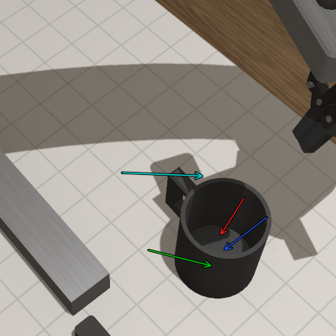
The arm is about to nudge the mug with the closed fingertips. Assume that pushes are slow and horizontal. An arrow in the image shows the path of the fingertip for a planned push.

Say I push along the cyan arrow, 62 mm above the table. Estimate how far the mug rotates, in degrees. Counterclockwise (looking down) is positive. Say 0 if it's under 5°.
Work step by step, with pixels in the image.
The push goes from [122, 172] to [201, 175].
In the image, it goes mostly right.
The center of mass is at [214, 237]. Projected to the push's height, it's at [217, 222].
The push's line passes above the center of mass.
Pushing right, above the center of mass, turns it clockwise.
Answer: -33
